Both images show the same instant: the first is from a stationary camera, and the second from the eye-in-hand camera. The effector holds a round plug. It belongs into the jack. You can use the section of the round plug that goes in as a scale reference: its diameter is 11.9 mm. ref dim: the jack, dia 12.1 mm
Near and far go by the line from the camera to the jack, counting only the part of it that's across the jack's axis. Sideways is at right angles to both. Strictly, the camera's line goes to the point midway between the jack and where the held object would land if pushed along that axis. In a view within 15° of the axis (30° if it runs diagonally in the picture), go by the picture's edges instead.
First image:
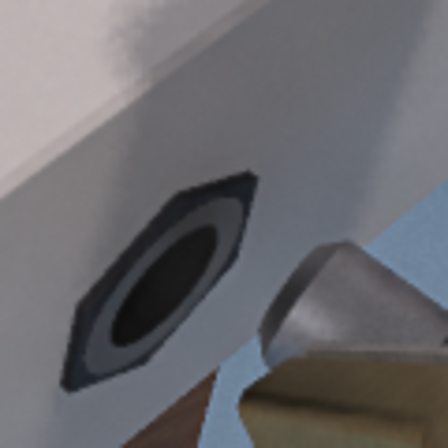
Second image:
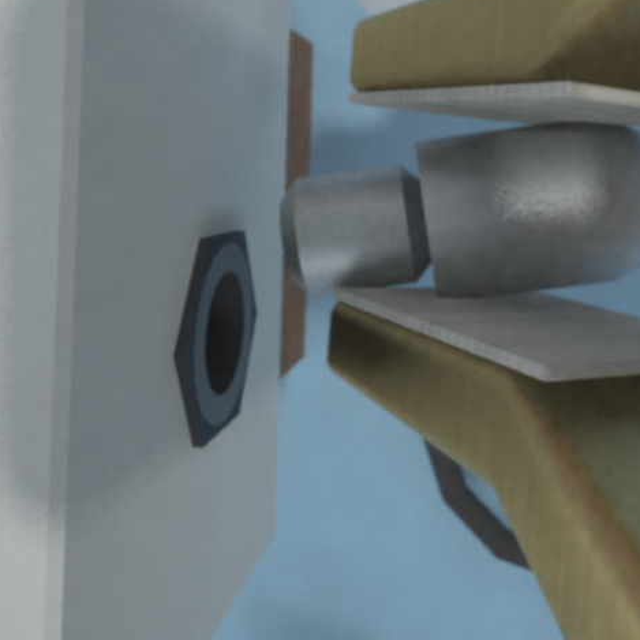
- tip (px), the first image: [288, 288]
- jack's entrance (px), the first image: [164, 285]
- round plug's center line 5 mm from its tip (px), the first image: [341, 327]
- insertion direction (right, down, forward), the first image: [-0.67, -0.55, 0.49]
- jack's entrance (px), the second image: [225, 332]
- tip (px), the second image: [288, 238]
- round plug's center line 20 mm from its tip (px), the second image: [486, 213]
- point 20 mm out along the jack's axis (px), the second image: [428, 346]
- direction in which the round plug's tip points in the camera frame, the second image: [-0.98, 0.14, 0.11]
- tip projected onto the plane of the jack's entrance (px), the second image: [237, 236]
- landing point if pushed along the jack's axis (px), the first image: [238, 244]
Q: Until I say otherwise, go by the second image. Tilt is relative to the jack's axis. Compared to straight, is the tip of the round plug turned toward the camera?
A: Yes
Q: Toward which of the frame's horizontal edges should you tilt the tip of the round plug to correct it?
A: Toward the top edge
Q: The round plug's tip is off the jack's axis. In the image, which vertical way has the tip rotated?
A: Down
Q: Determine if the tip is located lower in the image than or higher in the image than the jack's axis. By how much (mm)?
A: 10 mm higher
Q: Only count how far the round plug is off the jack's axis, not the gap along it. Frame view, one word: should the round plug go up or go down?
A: down
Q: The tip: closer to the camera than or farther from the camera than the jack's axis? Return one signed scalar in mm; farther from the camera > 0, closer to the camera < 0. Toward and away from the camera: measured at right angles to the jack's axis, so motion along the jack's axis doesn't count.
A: 2
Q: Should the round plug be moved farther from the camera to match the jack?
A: No
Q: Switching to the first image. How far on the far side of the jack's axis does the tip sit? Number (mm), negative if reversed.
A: 7
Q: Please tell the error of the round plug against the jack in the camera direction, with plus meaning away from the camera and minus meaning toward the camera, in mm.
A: +7 mm
